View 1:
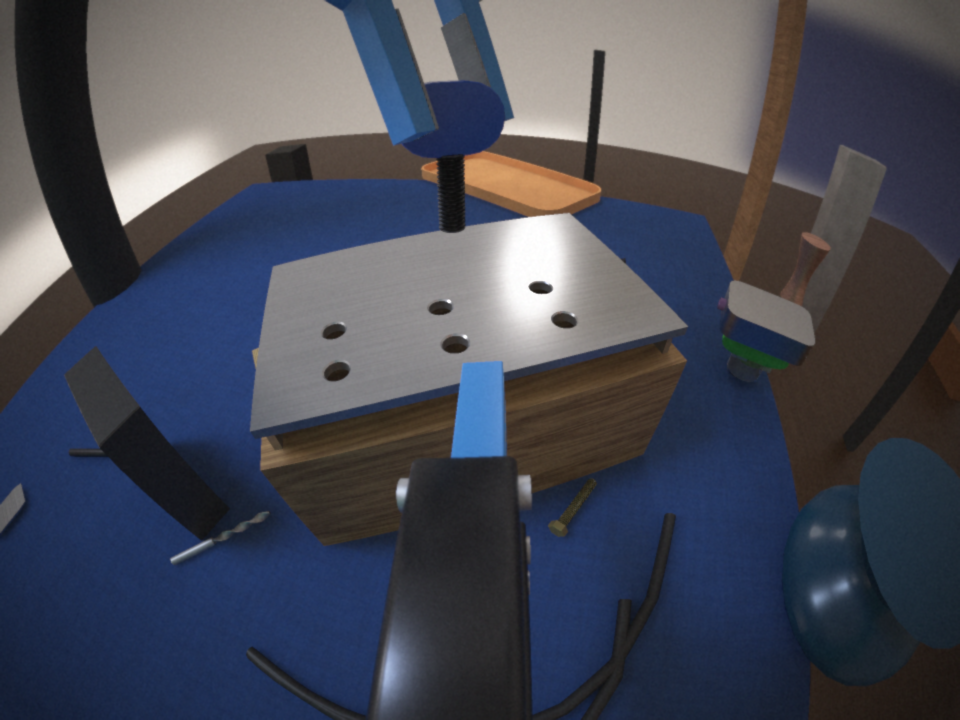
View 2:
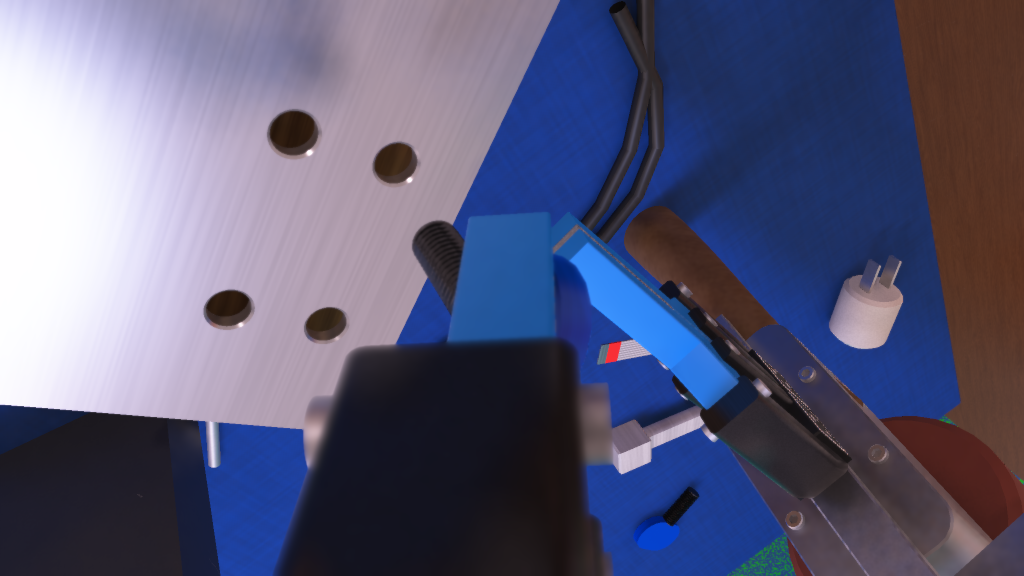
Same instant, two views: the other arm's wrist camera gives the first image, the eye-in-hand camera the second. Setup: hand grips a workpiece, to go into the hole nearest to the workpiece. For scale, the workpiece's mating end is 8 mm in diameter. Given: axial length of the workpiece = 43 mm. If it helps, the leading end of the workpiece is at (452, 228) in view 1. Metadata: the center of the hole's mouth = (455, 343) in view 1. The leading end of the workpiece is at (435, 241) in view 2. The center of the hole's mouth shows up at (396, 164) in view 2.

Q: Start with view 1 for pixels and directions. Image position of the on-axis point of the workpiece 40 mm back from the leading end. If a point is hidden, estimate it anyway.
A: (449, 91)

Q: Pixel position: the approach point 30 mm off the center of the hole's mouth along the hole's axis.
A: (449, 266)

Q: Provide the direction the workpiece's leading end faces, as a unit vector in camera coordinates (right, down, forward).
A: [-0.01, 0.74, 0.67]

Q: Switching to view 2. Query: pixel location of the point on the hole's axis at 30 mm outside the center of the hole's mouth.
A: (445, 238)

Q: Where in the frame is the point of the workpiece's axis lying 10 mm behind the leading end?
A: (455, 272)

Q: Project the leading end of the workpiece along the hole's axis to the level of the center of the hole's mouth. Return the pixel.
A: (372, 142)

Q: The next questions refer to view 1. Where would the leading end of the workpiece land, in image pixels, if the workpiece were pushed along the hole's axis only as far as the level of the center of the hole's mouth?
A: (458, 329)

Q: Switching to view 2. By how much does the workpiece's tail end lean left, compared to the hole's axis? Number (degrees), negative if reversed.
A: 1

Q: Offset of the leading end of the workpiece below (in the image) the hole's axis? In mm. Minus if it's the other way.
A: -5.8

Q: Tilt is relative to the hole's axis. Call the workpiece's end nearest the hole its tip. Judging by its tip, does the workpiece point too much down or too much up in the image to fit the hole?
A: down

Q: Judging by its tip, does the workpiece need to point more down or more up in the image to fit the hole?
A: up

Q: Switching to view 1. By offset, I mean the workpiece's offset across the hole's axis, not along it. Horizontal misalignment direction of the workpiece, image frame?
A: right
